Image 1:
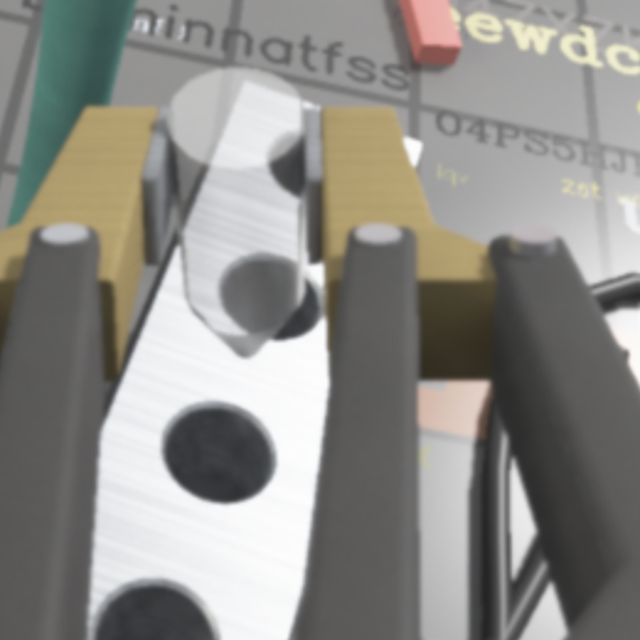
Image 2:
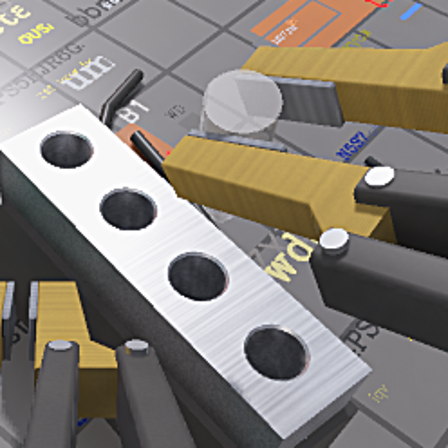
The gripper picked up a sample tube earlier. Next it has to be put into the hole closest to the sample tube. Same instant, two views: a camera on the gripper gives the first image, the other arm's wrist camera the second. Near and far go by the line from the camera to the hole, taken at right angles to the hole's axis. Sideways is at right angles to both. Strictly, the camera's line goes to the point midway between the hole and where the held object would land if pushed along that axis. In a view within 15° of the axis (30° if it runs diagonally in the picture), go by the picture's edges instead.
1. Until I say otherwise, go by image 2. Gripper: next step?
Swing the sample tube's top 4 deg right and 13 deg to the far side, pivoting on its tip. Move the sample tube 1 mm left and 3 mm to the far side. Then slide it straight in.
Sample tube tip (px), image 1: (246, 347)
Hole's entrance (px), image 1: (219, 451)
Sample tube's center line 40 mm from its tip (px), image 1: (238, 165)
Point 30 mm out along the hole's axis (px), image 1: (259, 345)
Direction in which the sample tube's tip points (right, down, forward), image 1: [0.00, 0.66, 0.75]
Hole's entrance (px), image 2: (198, 276)
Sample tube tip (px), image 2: (220, 215)
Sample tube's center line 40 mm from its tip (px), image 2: (237, 126)
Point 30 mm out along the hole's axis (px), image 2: (218, 211)
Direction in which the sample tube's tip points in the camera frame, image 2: [0.11, 0.39, 0.92]
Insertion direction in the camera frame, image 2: [-0.03, 0.56, 0.83]
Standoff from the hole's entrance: 31 mm
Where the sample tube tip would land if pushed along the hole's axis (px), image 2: (198, 283)
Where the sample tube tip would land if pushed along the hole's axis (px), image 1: (205, 458)
